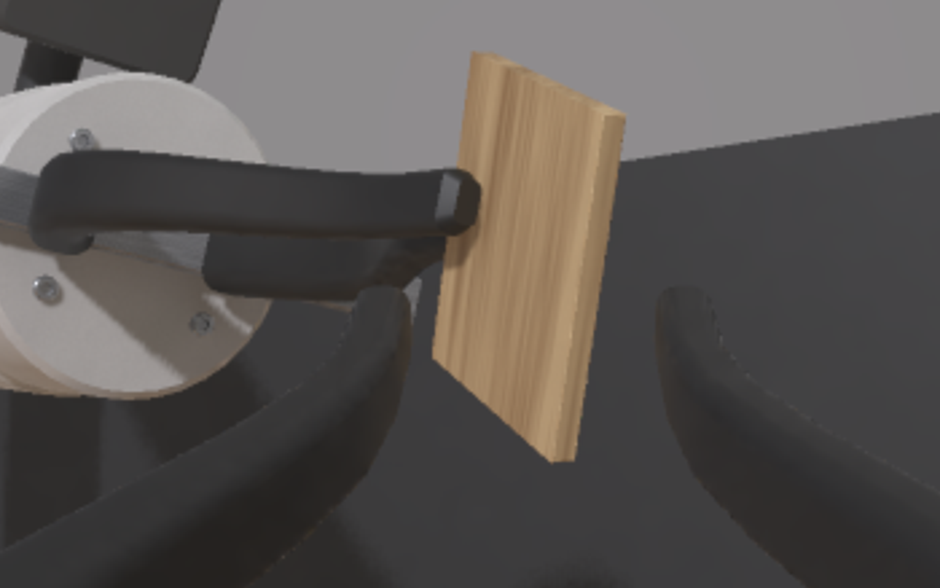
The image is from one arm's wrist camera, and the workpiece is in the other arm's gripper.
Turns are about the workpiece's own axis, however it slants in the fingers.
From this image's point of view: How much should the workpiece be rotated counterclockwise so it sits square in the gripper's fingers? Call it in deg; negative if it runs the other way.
-16
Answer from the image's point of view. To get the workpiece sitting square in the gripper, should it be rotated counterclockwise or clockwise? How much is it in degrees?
16° clockwise
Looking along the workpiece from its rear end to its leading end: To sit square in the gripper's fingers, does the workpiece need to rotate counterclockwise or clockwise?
counterclockwise
